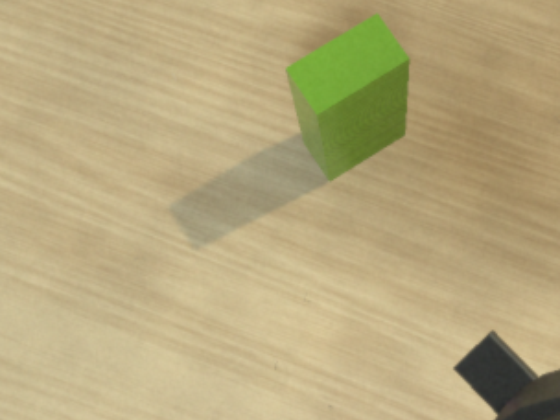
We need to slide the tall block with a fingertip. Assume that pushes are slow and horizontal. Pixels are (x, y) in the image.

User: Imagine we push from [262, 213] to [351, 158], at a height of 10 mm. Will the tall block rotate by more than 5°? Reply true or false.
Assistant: true
